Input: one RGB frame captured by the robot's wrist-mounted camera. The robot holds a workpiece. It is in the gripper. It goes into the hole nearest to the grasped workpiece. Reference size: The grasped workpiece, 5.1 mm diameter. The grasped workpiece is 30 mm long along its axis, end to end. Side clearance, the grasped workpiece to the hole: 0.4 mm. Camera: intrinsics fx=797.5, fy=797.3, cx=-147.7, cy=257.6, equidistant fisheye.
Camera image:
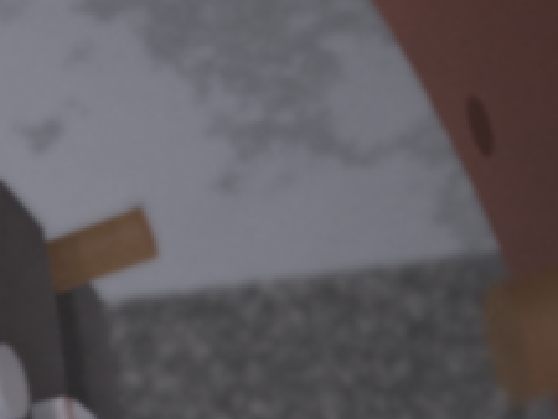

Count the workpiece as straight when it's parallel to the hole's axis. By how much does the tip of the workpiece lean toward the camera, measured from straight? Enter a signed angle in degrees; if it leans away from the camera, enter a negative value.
5°
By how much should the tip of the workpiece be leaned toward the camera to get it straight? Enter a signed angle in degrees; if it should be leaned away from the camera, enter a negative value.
-5°
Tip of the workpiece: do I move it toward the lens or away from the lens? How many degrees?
Away from the lens, 5°
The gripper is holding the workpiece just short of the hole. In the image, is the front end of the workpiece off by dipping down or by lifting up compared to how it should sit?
up
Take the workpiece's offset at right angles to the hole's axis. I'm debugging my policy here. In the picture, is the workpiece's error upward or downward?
Downward
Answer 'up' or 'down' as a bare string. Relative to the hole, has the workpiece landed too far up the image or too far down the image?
down
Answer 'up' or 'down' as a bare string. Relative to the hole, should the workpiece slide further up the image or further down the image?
up
